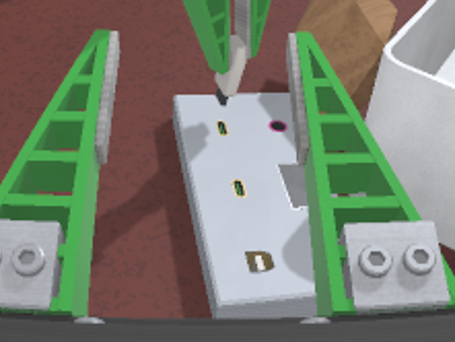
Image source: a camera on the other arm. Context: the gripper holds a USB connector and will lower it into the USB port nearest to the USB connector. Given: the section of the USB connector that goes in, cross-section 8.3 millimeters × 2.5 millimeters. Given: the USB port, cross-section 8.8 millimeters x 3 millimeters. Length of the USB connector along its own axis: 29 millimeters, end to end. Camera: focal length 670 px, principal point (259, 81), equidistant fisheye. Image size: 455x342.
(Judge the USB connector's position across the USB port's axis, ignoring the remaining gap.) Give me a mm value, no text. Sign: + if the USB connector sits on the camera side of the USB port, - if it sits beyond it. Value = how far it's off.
-6.5
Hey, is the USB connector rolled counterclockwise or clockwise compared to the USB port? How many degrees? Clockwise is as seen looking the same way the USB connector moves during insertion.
Can't tell exactly from this view: probably between 24.0° clockwise and 15.0° counterclockwise. A closer look or another angle would help.
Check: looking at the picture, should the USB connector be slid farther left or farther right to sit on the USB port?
Farther right
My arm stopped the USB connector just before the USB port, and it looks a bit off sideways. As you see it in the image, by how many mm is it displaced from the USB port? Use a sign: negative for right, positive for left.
+2.0 mm
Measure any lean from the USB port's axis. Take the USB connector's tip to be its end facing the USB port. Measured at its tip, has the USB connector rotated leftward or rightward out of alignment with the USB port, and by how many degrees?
Leftward, 8.7°
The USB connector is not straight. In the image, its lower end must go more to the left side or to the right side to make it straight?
right
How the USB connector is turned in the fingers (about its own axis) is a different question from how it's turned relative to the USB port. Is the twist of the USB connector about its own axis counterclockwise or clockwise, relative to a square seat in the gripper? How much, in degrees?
Hard to tell from this view: somewhere between 52.0° clockwise and 13.0° clockwise. I'd look again from closer, or from another side.
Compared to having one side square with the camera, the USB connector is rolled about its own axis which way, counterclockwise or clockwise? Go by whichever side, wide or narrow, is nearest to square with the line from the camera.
counterclockwise
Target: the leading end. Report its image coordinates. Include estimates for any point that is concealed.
(220, 100)
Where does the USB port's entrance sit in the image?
(222, 128)
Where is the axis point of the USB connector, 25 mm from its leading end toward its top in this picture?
(236, 49)
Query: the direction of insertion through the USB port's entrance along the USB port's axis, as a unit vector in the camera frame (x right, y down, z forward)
[-0.12, 0.82, 0.55]
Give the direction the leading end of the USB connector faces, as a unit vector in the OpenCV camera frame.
[-0.27, 0.82, 0.51]
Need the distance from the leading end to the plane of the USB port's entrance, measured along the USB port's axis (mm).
9.0 mm
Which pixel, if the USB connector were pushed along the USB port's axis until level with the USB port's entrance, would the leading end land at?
(218, 118)
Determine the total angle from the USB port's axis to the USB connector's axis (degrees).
8.9°
